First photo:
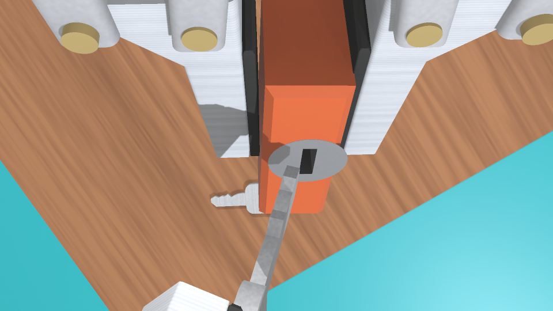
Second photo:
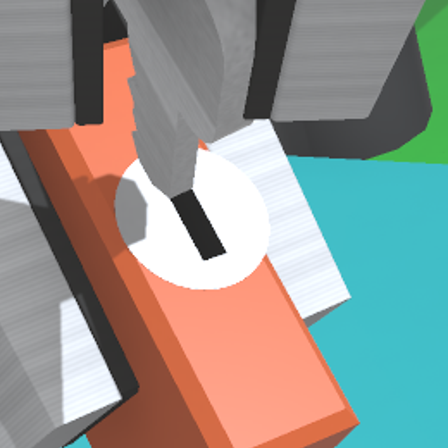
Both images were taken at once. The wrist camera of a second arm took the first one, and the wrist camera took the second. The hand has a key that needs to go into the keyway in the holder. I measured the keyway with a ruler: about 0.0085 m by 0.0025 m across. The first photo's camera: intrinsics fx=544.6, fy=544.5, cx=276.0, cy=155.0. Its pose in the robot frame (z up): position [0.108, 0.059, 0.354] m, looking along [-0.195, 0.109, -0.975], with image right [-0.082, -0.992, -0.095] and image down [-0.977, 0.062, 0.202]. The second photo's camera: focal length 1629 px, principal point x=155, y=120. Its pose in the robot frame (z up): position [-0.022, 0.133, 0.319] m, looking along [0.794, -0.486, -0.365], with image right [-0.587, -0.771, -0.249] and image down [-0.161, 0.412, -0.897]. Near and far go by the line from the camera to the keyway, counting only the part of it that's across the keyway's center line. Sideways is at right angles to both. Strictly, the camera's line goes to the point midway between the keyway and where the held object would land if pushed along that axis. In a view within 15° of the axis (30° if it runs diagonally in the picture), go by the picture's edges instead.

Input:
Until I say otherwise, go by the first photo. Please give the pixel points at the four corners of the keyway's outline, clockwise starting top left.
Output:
x=302, y=148, x=317, y=148, x=312, y=173, x=298, y=173
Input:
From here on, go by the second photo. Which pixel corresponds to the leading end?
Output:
x=156, y=167
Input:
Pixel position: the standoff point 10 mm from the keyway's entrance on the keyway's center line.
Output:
x=229, y=158
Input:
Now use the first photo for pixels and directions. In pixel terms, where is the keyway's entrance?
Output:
x=307, y=161
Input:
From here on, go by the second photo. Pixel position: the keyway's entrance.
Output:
x=192, y=216
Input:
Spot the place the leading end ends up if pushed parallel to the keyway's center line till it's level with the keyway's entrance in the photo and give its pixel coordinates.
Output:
x=143, y=190
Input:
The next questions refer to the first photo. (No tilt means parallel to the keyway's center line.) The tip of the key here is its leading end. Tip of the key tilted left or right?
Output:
Right
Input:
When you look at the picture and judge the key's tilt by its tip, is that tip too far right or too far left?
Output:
The tip is too far right.
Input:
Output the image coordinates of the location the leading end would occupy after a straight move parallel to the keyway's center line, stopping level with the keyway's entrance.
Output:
x=291, y=150
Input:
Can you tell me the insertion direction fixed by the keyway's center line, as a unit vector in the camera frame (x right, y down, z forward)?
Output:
[-0.04, -0.84, 0.54]
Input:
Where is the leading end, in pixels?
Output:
x=293, y=170
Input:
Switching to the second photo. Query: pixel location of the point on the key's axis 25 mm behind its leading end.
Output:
x=167, y=29
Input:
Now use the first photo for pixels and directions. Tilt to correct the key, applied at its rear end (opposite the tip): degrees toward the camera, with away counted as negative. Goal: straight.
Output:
-2°
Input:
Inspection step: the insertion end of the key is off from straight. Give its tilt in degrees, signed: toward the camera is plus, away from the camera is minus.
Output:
-2°
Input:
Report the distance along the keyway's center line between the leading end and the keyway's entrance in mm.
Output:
4 mm
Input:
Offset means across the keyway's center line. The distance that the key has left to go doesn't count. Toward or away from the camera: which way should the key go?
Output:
Away from the camera
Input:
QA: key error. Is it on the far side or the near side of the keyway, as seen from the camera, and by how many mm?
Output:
Near side, 4 mm
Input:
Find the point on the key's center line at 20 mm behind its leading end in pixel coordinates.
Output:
x=260, y=281
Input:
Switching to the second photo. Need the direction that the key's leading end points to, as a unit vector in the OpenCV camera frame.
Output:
[-0.03, 0.42, 0.91]
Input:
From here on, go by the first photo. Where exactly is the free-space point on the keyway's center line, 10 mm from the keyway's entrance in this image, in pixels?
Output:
x=311, y=212
